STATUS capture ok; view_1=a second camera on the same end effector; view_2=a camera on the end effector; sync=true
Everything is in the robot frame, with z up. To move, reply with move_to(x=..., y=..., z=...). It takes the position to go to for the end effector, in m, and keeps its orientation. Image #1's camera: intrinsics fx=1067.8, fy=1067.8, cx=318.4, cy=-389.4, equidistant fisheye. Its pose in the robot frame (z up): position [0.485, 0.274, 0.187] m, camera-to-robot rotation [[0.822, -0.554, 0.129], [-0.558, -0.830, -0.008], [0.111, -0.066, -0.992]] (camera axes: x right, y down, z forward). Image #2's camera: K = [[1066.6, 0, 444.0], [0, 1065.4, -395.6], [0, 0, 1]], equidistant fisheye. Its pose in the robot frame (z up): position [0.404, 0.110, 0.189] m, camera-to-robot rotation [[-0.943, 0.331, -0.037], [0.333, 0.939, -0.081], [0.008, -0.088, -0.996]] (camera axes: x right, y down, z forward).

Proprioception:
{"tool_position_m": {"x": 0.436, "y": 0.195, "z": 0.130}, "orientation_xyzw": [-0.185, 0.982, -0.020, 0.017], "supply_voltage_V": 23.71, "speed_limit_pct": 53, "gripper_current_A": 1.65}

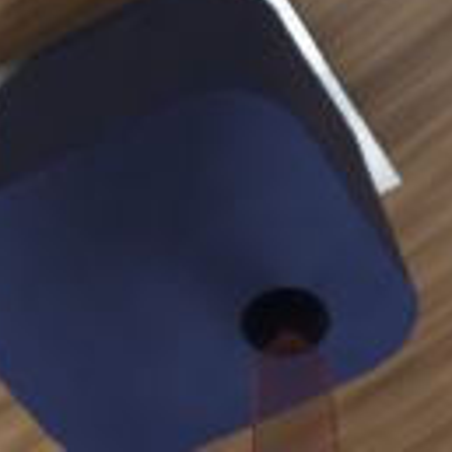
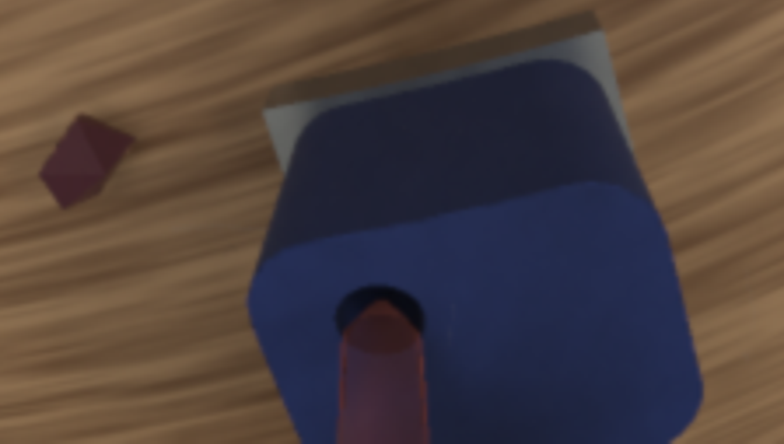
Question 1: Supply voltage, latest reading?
23.71 V
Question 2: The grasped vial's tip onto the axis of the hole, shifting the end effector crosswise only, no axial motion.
move_to(x=0.437, y=0.197, z=0.130)
